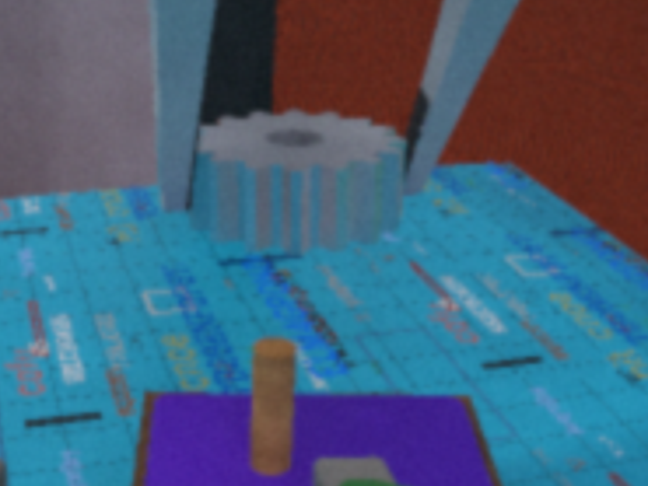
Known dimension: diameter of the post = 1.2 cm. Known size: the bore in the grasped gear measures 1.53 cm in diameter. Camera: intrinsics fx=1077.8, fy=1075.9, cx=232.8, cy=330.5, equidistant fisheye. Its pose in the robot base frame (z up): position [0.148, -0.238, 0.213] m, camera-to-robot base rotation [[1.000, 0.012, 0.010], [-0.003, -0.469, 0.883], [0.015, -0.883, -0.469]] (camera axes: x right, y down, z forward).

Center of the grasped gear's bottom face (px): [294, 214]
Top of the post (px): [275, 347]
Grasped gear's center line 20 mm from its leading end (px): [295, 140]
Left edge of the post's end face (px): [253, 346]
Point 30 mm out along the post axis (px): [278, 247]
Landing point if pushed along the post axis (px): [289, 347]
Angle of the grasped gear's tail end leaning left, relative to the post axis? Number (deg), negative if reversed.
2
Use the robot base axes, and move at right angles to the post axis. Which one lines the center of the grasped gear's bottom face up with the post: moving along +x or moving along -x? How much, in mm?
-x, 4 mm
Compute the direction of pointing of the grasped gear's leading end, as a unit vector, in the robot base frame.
[0.03, -0.03, -1.00]
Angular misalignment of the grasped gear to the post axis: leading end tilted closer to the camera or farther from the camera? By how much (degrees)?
Closer, 2°
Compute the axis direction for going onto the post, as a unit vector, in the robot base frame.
[0.00, 0.00, -1.00]
